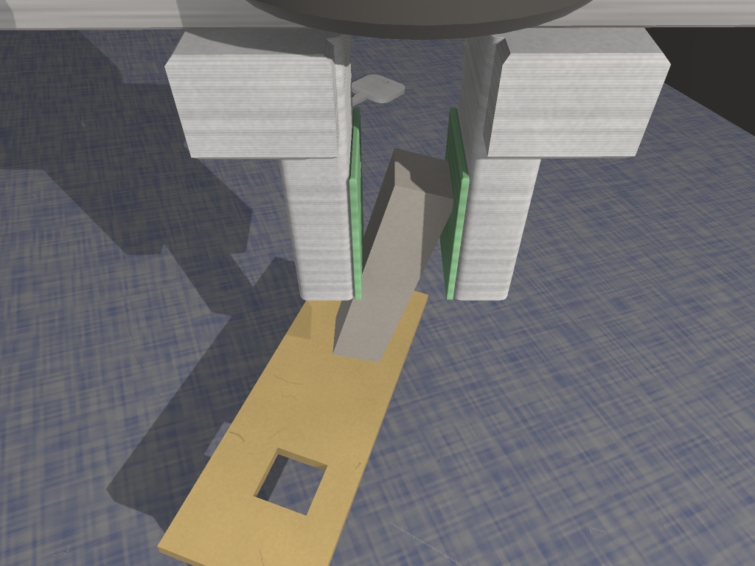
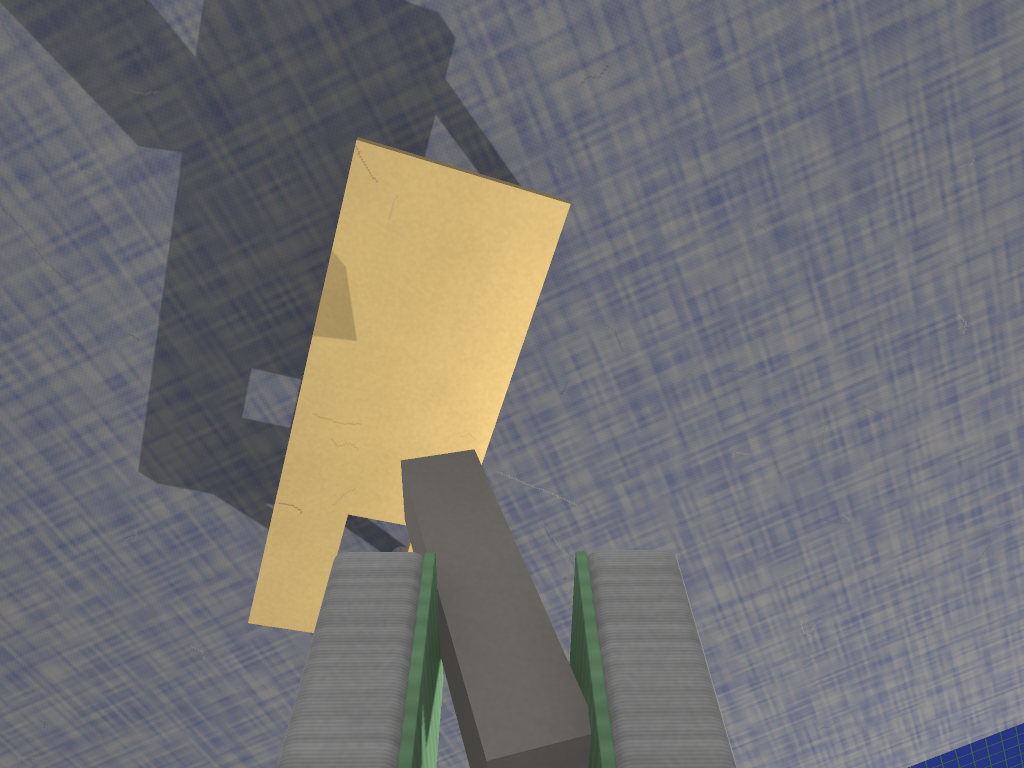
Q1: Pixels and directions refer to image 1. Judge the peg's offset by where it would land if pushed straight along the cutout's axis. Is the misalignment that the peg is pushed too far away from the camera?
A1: Yes
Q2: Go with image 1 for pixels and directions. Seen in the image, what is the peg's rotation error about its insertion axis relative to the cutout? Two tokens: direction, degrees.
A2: anticlockwise 18
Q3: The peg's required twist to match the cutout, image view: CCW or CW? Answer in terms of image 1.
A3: CW
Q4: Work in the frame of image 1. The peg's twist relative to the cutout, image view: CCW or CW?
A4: CCW
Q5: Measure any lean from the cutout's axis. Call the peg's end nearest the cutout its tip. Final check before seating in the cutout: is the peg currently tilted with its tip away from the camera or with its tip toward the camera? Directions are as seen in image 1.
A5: It is tilted with its tip 4° away from the camera.
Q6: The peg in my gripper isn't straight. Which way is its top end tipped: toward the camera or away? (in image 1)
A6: Toward the camera.
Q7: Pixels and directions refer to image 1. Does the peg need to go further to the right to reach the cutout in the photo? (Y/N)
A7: N
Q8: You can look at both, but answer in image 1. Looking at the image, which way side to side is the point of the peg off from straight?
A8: Left
